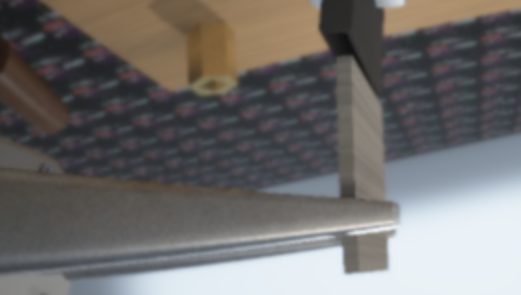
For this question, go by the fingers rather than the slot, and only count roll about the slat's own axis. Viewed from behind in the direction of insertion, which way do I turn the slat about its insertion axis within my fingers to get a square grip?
Clockwise
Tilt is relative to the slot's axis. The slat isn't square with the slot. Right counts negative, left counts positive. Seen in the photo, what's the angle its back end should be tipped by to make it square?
4°
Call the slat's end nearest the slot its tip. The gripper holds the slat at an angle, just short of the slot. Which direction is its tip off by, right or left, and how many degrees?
Left, 4 degrees
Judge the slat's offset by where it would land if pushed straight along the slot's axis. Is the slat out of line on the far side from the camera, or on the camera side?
On the far side from the camera, 7 mm.
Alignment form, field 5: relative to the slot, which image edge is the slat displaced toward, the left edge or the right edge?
Right edge
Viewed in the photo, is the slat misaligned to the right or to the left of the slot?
Right
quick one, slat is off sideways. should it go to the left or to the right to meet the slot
to the left
